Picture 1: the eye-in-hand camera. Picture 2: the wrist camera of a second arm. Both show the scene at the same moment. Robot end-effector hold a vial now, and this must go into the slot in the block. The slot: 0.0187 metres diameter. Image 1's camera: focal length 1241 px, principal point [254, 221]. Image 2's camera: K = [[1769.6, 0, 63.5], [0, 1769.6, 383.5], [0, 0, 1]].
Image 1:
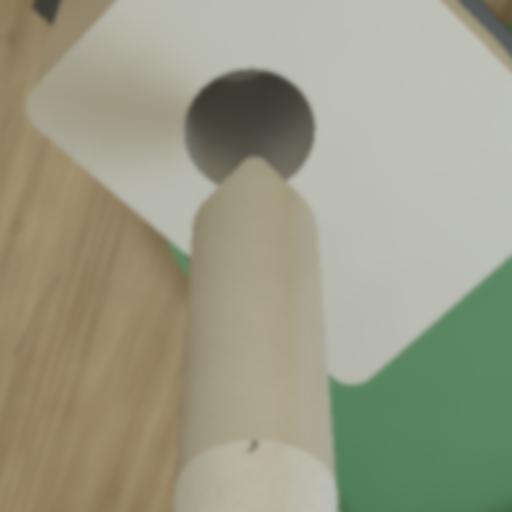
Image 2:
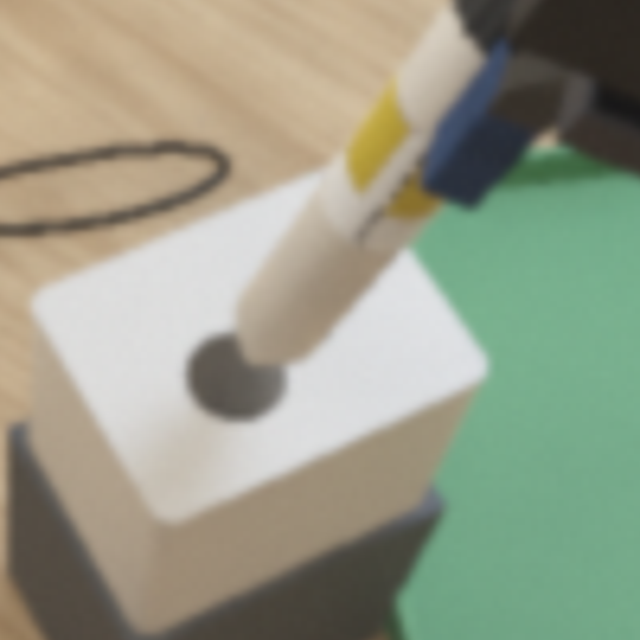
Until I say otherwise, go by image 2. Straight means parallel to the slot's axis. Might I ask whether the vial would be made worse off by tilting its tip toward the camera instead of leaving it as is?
No

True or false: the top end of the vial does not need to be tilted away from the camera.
False

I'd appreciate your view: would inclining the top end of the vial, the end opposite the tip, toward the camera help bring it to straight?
No

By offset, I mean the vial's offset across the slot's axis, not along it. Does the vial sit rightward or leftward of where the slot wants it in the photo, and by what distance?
Rightward, 2.1 mm

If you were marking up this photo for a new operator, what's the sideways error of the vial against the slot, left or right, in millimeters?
Right, 2.1 mm

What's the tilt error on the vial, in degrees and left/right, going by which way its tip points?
11.3° left

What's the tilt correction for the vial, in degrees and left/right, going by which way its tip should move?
11.3° right

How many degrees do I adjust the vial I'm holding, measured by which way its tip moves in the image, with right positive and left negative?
11.3°
